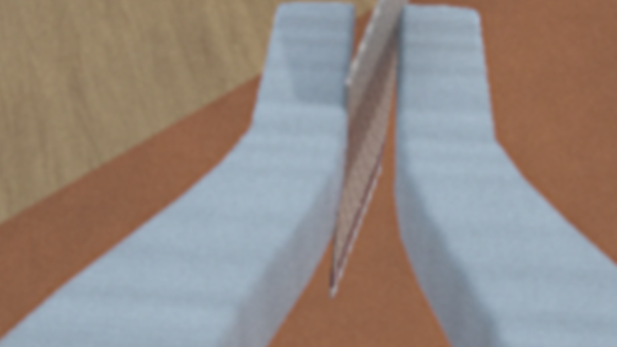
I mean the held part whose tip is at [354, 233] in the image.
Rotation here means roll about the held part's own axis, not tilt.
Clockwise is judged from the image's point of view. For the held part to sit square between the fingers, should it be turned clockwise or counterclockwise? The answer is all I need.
Counterclockwise

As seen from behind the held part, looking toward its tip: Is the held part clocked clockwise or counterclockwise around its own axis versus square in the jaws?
Clockwise

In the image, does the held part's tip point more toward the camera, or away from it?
Away
